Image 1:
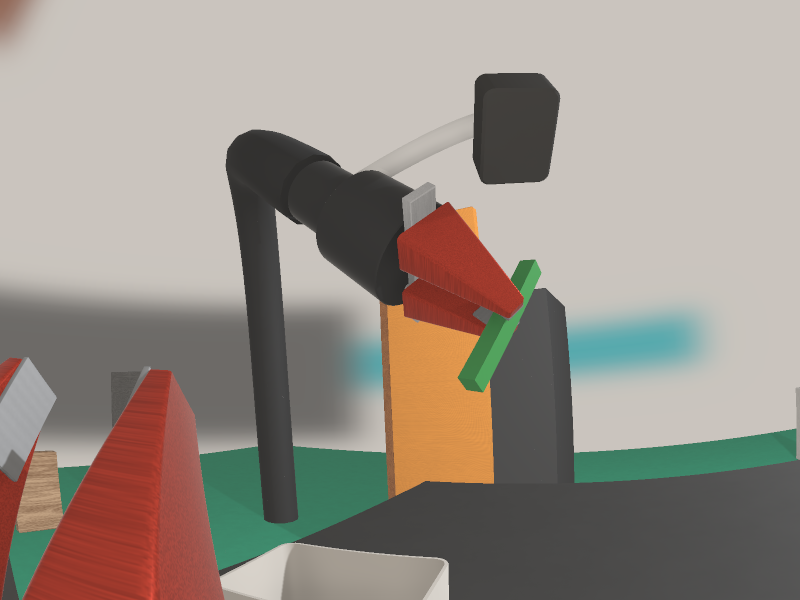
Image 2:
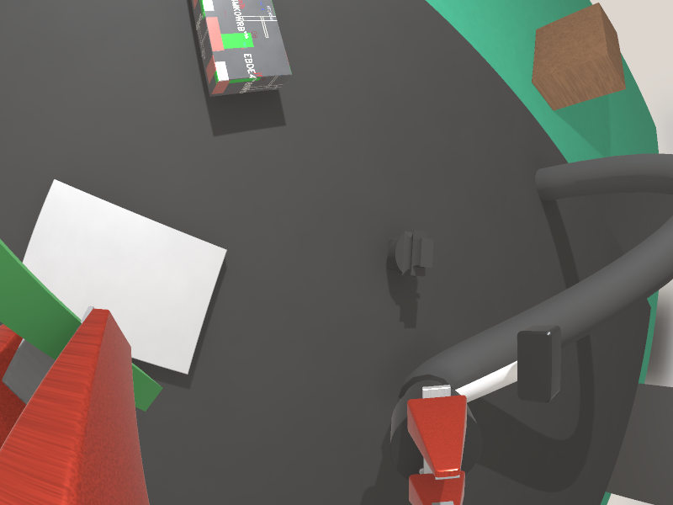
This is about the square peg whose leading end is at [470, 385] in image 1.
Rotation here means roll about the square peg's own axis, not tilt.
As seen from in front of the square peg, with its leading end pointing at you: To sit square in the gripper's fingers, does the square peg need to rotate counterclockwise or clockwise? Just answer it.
Clockwise
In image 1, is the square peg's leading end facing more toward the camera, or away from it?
Toward
